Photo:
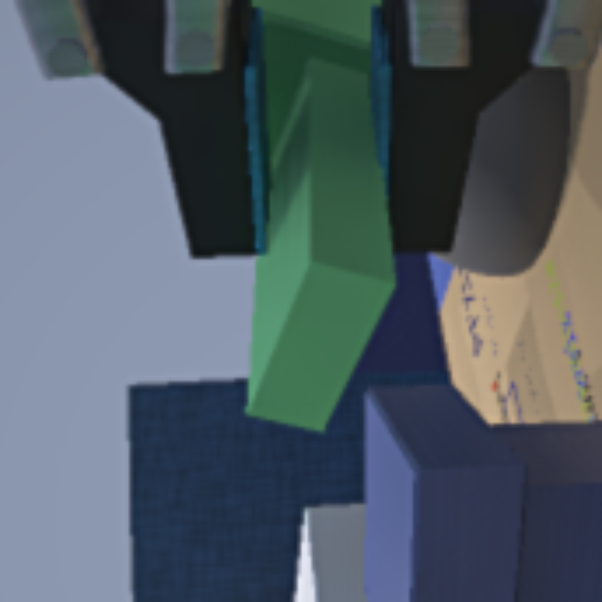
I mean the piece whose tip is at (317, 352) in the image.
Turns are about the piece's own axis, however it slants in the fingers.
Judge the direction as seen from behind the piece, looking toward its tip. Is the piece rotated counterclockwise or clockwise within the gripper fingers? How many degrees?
Counterclockwise, 20.0°
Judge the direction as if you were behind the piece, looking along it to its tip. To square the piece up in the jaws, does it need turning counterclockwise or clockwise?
Clockwise
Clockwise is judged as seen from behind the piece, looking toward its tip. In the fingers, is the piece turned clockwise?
No
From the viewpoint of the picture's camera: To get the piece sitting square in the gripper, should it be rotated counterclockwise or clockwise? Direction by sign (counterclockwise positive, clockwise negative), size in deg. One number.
20.0
